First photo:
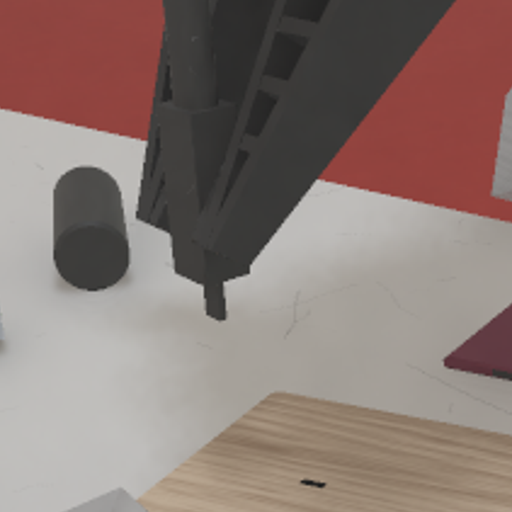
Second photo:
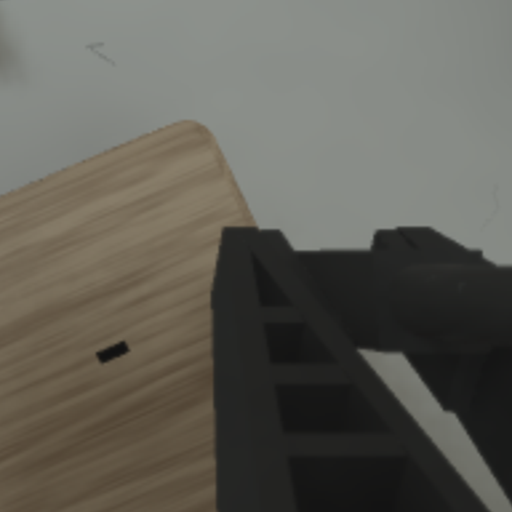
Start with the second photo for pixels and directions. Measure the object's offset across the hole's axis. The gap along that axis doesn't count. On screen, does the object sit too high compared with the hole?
Yes
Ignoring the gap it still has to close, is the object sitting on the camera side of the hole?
No
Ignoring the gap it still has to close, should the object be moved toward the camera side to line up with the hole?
Yes
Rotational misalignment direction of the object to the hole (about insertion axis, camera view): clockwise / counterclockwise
clockwise
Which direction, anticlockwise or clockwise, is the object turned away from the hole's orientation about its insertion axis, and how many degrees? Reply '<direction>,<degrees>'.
clockwise,23
